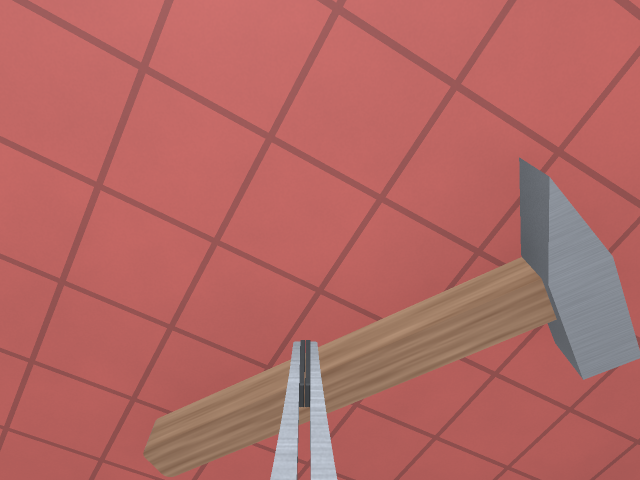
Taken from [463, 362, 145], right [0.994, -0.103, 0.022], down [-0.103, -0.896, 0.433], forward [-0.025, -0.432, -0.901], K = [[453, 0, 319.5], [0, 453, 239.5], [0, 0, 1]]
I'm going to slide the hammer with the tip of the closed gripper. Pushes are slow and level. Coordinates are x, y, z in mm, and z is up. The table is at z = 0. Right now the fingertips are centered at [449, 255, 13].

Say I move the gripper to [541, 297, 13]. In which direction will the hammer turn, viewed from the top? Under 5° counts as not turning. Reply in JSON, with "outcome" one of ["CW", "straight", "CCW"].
{"outcome": "CW"}
